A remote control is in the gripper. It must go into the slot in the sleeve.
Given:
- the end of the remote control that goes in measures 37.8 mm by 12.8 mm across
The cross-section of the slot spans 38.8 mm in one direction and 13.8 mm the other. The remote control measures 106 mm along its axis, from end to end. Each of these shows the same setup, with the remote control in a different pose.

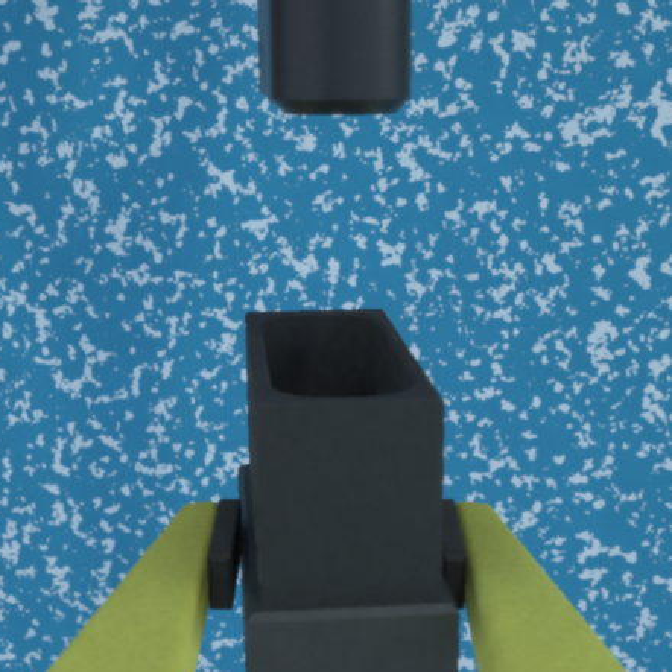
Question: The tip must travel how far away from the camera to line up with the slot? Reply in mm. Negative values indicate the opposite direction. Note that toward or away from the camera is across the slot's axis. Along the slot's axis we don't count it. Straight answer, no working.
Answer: 0.0
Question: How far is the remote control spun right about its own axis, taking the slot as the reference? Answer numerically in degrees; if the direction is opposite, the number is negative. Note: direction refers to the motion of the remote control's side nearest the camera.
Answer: 0
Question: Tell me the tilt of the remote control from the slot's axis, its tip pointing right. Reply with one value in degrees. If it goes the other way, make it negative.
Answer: 0
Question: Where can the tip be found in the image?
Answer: (327, 107)
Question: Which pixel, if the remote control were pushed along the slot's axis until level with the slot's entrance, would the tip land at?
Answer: (329, 348)

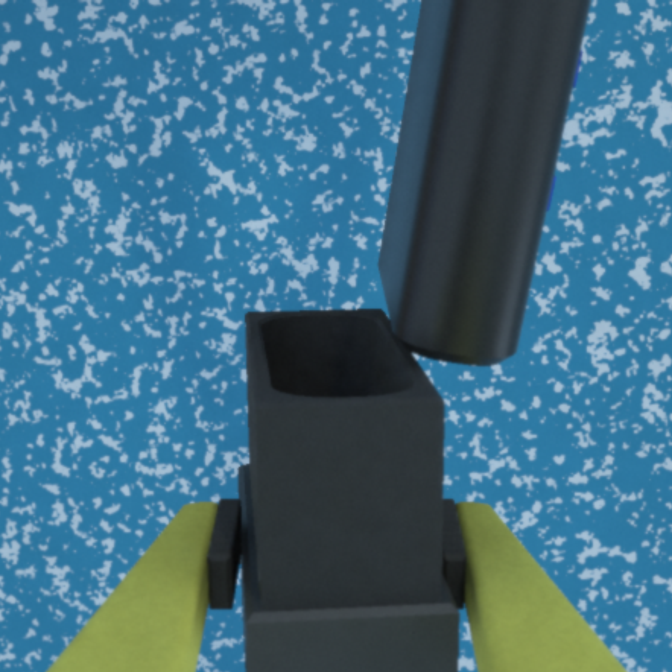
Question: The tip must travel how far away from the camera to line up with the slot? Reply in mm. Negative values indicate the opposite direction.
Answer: -7.9
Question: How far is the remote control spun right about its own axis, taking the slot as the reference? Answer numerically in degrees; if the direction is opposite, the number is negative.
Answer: -4
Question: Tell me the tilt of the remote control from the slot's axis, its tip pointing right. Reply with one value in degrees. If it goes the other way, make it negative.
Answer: -9
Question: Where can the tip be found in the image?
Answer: (438, 313)
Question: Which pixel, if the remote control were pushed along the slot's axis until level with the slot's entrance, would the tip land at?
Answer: (438, 332)

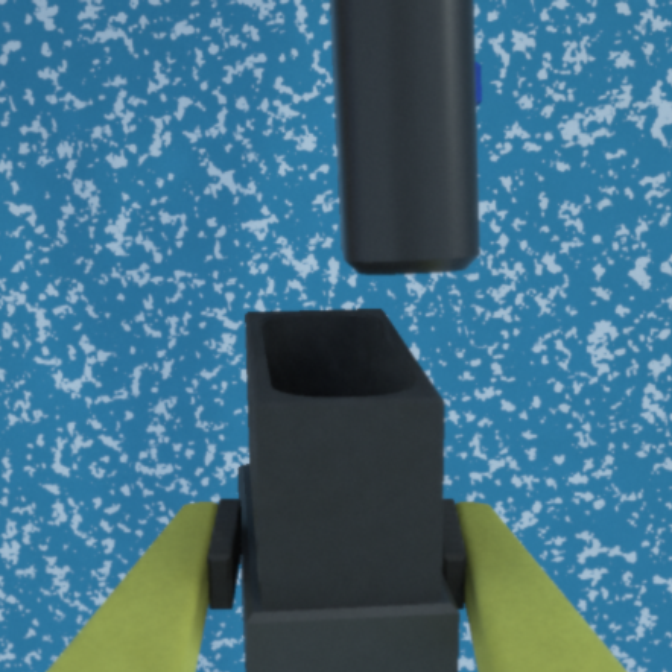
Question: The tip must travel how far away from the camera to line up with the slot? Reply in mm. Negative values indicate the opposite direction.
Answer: -0.9
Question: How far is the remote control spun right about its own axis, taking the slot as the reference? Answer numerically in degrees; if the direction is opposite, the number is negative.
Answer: -5
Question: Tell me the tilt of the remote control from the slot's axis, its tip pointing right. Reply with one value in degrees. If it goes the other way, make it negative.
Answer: 2
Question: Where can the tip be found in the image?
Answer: (403, 262)
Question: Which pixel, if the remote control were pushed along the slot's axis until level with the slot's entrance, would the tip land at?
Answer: (402, 346)

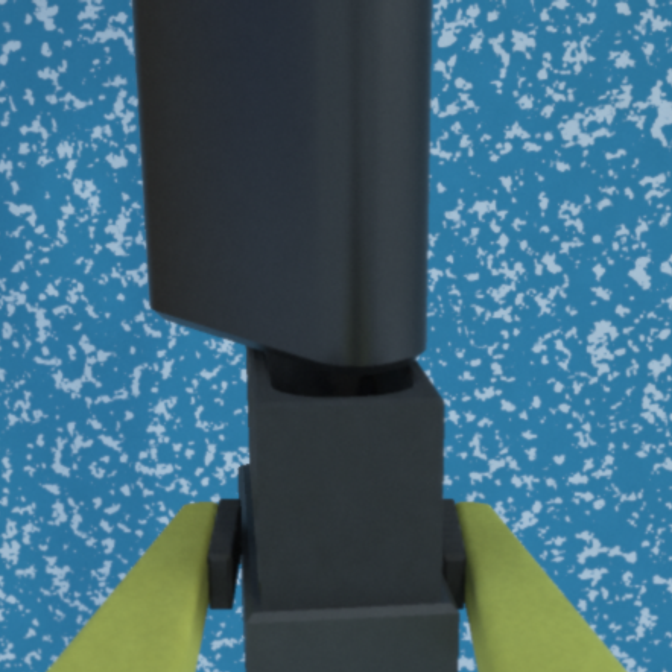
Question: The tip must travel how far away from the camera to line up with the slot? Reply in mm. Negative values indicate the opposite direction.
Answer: -1.0
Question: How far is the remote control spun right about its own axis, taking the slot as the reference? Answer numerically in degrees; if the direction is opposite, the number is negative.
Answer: 36
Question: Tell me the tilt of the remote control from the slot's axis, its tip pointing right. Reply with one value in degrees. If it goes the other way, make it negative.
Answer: 0
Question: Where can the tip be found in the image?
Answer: (279, 335)
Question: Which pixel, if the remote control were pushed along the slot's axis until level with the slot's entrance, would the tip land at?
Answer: (279, 346)

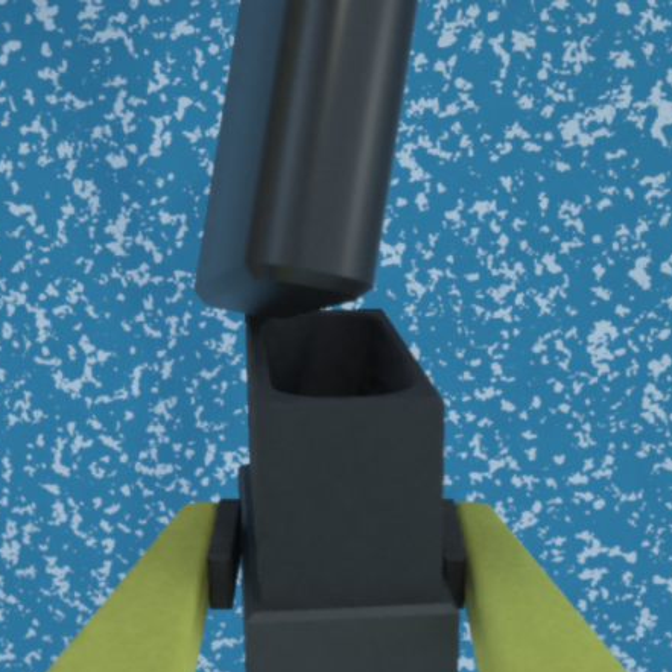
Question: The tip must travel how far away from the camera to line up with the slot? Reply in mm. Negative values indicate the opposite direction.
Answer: 0.5
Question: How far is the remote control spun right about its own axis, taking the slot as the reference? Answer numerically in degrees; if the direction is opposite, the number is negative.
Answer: 9
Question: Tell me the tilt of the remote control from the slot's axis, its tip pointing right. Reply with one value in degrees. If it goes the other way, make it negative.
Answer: -10
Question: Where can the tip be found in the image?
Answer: (272, 301)
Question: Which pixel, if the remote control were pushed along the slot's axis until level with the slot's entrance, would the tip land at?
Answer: (273, 350)

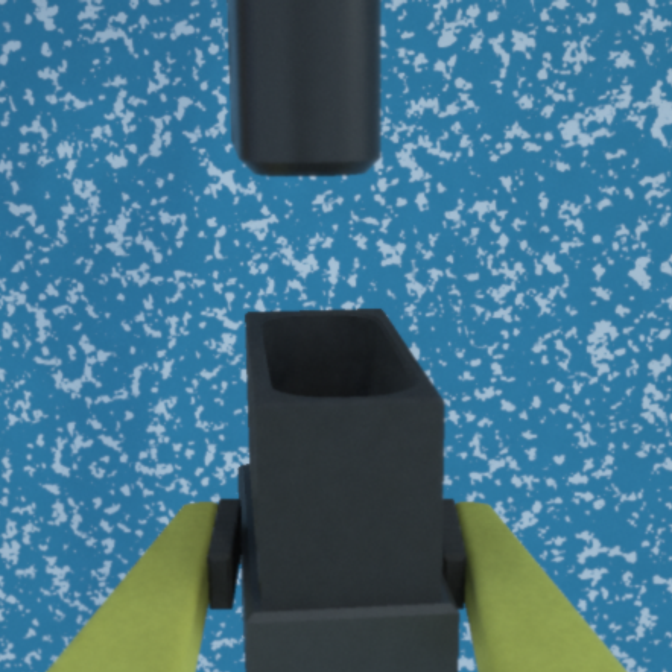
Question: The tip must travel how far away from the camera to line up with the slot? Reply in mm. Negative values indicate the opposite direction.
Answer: 1.7
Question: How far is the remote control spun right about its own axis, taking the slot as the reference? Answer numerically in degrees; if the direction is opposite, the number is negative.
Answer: 1
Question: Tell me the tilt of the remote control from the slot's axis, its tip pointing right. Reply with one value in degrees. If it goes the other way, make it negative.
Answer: 0
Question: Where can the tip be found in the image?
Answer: (298, 160)
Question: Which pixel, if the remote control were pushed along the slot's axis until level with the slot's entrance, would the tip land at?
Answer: (301, 352)

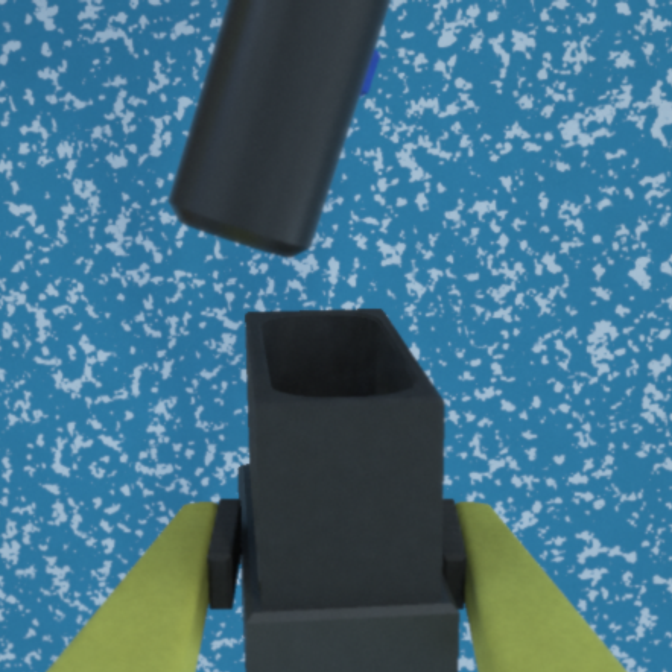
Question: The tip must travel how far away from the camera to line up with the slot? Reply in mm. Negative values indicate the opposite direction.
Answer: 8.0
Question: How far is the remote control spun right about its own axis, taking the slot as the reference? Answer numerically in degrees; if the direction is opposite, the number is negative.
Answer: -1
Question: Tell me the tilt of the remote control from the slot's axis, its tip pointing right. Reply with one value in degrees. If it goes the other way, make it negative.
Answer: -19
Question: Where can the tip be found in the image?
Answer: (235, 229)
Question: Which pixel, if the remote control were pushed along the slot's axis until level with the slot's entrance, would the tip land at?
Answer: (239, 368)

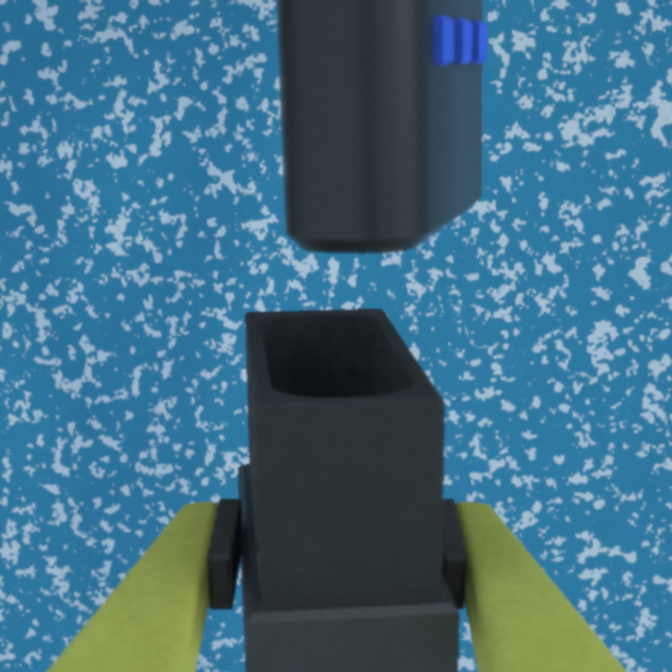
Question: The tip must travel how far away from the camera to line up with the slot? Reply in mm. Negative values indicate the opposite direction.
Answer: 7.7
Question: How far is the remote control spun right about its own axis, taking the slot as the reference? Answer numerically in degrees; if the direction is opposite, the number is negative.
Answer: -21
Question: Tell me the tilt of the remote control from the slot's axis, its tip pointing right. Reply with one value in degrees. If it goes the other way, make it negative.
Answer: 1
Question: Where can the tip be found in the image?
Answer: (394, 225)
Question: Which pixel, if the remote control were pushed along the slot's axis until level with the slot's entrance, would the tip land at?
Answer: (393, 365)
